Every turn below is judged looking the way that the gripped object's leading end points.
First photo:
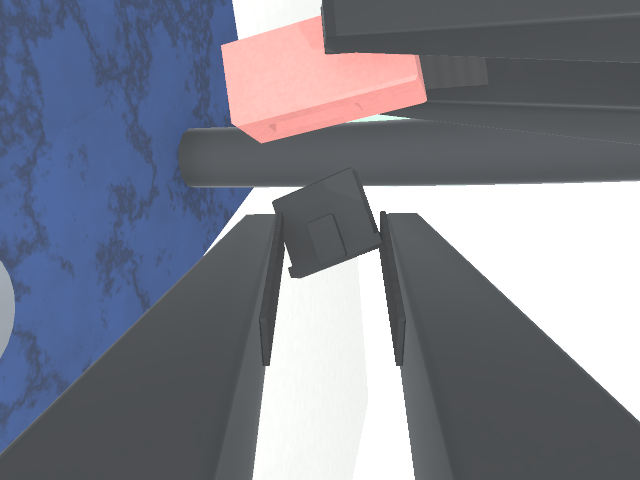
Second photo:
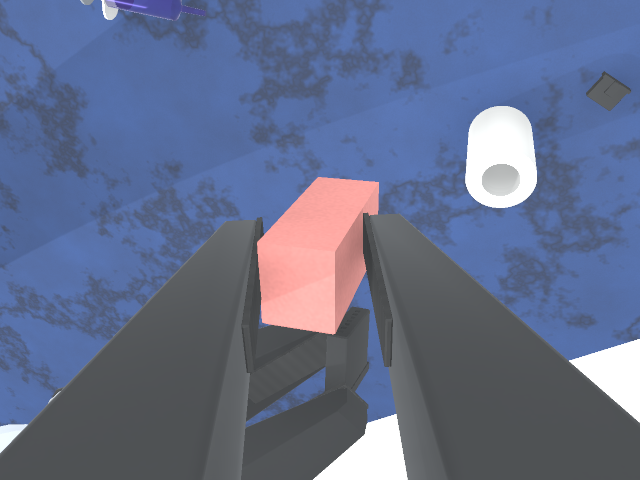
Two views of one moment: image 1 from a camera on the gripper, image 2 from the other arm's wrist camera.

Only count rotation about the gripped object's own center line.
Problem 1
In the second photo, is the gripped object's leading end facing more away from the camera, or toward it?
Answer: toward

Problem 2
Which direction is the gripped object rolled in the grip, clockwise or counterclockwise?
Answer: counterclockwise
